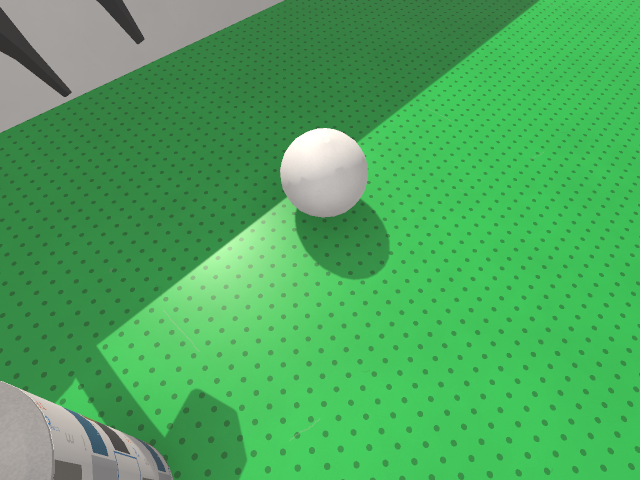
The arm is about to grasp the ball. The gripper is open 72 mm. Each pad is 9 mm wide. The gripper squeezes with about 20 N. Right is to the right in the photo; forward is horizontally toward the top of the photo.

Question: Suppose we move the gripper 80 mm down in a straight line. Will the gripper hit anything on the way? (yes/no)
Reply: yes
